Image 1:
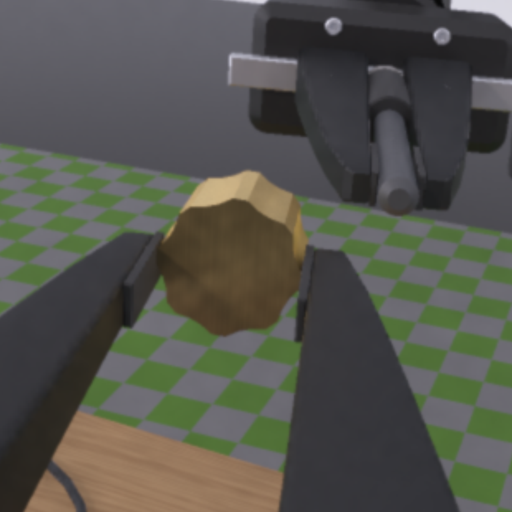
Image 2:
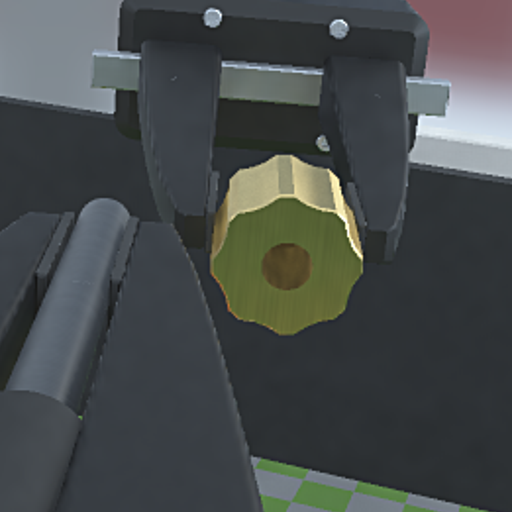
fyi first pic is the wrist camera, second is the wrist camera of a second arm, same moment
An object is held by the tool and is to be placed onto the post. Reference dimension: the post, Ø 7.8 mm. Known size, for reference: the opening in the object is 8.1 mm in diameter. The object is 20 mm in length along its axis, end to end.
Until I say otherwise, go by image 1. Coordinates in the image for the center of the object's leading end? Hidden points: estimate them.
(243, 234)
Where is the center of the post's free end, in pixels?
(398, 199)
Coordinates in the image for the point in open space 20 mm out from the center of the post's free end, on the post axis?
(403, 232)
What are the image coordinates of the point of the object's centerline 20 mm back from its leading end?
(229, 268)
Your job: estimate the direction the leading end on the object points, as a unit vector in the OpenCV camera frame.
[0.00, -0.31, 0.95]
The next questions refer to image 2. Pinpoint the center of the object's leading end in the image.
(287, 266)
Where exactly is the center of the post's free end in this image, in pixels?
(106, 219)
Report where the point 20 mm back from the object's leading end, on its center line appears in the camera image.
(284, 221)
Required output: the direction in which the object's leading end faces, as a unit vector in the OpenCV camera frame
[-0.01, 0.35, -0.94]
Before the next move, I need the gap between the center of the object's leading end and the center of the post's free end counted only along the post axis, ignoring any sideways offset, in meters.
0.006 m
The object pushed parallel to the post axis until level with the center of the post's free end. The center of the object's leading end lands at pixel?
(288, 280)
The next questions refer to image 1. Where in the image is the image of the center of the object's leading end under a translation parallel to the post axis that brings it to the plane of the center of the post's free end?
(246, 224)
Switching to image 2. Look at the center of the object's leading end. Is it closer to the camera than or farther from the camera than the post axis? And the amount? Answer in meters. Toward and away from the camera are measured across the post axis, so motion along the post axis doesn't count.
farther, 0.007 m
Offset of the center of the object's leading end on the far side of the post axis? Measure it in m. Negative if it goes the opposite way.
0.007
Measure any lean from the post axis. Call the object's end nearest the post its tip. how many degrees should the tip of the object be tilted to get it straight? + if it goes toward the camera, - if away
+2.1°
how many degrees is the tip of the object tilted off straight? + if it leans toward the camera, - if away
-2.1°
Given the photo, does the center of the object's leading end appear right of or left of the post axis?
right
